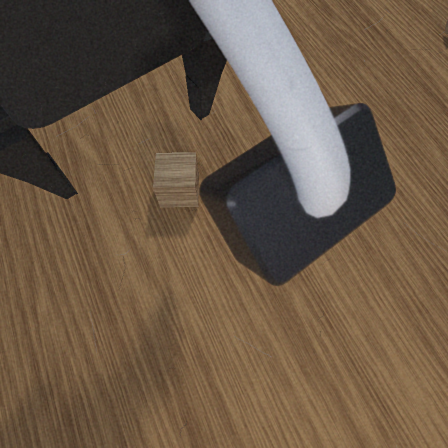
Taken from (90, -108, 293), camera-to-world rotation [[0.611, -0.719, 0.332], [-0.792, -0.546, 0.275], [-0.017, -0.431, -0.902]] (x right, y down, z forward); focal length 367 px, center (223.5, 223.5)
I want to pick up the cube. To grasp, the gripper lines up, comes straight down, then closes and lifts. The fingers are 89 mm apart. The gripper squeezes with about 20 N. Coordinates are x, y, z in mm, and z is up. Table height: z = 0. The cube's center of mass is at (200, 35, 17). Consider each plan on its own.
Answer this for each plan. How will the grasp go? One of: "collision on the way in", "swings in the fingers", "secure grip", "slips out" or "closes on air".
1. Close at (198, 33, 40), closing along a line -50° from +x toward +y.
closes on air
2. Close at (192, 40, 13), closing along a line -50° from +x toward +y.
secure grip
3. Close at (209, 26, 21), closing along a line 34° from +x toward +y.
secure grip
